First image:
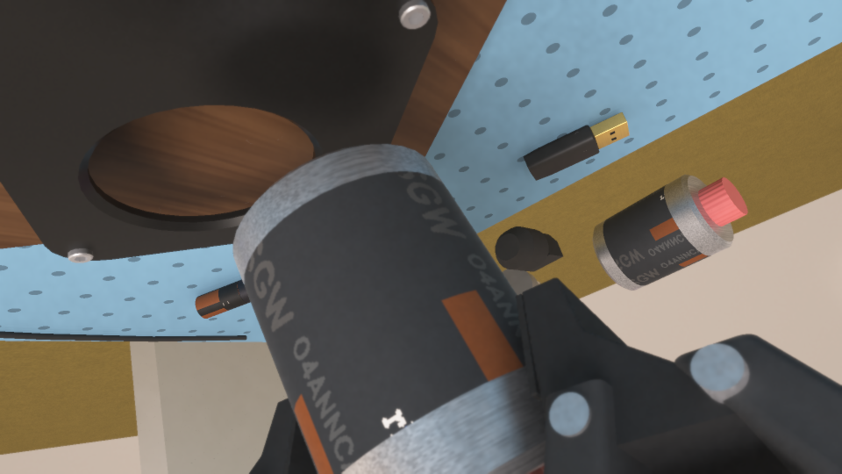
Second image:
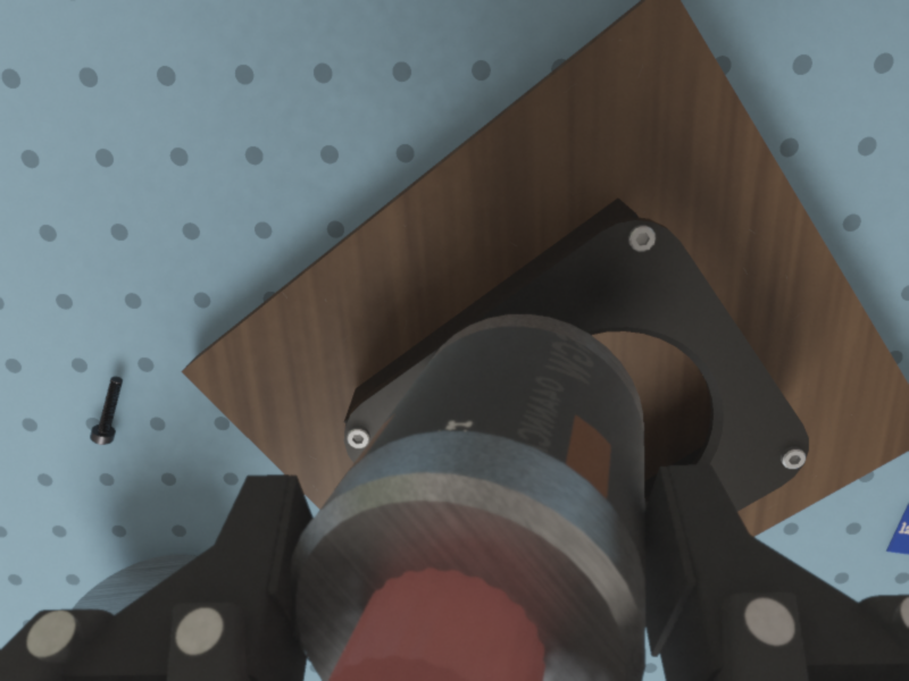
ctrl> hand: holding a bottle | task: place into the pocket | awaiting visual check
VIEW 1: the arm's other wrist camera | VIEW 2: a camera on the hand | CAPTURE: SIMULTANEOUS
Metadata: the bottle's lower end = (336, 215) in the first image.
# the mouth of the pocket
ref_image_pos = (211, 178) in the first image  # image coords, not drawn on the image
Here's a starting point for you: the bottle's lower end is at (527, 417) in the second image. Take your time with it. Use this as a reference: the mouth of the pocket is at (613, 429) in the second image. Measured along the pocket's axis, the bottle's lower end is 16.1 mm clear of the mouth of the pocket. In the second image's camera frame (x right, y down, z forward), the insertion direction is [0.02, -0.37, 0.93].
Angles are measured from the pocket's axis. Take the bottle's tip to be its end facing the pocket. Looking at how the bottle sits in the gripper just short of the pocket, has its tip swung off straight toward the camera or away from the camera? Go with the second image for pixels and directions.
Its tip has swung 4.9° away from the camera.
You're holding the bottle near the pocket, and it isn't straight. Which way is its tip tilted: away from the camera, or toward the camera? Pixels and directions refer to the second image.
away
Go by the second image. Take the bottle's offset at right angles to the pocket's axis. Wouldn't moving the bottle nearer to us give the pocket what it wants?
No
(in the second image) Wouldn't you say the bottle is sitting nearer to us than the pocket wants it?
Yes
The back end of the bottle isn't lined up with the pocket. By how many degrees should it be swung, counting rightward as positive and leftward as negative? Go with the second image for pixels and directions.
+12.3°
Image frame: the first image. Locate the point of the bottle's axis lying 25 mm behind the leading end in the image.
(393, 324)
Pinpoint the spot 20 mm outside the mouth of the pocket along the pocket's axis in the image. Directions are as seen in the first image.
(226, 268)
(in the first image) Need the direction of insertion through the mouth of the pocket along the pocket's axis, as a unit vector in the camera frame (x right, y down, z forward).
[-0.28, -0.89, 0.37]
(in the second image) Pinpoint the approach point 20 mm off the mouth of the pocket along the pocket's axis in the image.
(634, 482)
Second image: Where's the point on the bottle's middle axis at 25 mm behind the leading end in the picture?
(502, 491)
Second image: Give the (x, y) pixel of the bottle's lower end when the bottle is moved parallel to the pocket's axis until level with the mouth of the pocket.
(521, 379)
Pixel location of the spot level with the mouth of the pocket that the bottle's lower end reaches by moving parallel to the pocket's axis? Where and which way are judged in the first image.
(319, 146)
